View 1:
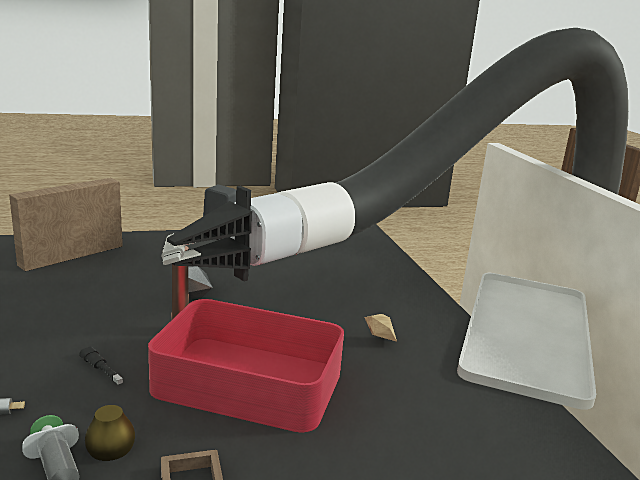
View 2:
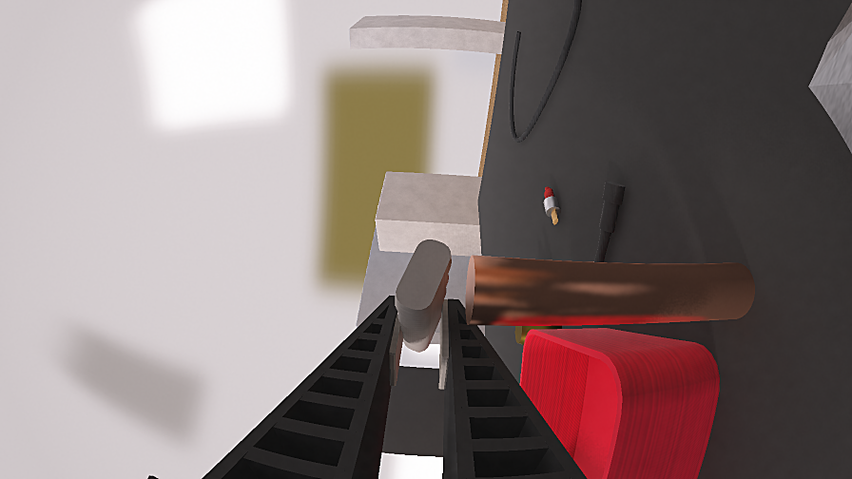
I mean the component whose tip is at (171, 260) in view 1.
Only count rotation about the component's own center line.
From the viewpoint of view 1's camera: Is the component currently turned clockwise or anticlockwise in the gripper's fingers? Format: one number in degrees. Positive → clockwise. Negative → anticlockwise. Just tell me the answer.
-19

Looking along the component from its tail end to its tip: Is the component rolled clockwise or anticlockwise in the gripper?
Clockwise
